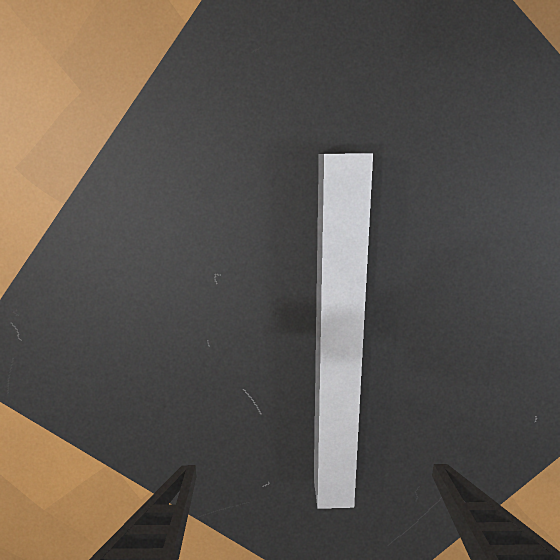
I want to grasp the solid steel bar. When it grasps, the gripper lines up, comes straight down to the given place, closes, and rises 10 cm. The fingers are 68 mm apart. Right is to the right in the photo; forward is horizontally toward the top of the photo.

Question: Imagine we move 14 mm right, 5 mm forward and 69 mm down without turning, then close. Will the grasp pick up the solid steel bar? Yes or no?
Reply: Yes

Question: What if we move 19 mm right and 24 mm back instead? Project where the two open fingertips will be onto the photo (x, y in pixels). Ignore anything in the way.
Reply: [262, 534] and [484, 532]

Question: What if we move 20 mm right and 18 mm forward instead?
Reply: [265, 415] and [512, 415]
